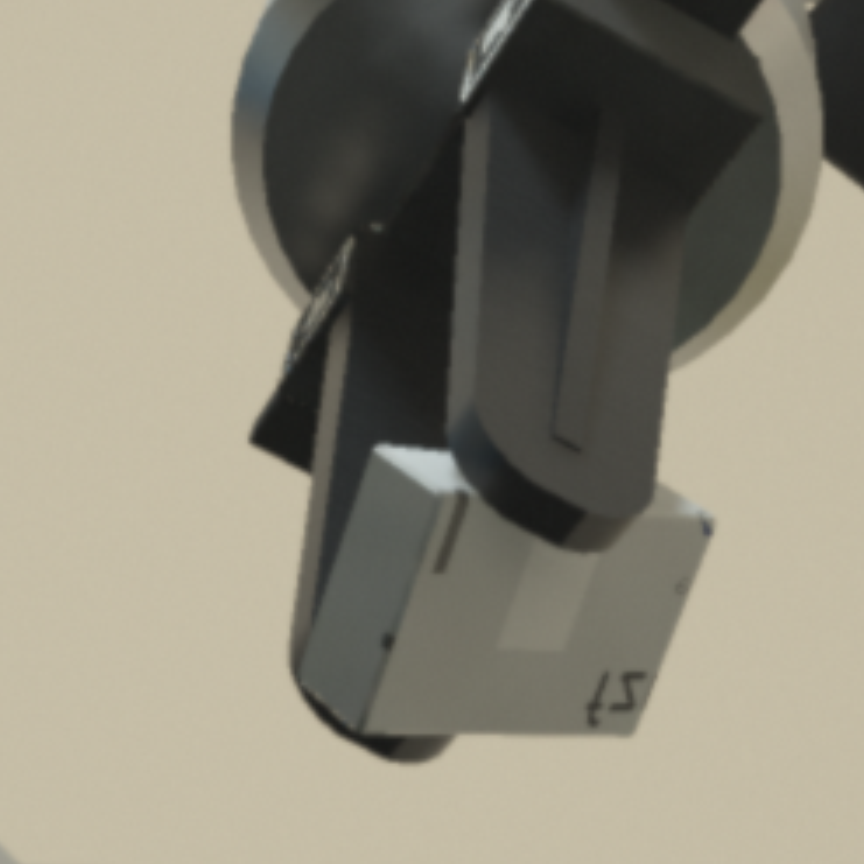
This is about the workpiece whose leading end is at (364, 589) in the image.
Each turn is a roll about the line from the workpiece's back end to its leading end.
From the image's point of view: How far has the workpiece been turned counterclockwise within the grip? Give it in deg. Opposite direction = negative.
23
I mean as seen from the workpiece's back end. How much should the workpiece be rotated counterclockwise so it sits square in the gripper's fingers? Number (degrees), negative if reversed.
23
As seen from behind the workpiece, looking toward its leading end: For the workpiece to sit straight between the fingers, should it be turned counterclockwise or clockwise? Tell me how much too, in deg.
23 degrees counterclockwise
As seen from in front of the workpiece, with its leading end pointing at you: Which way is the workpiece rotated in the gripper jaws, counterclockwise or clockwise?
Counterclockwise
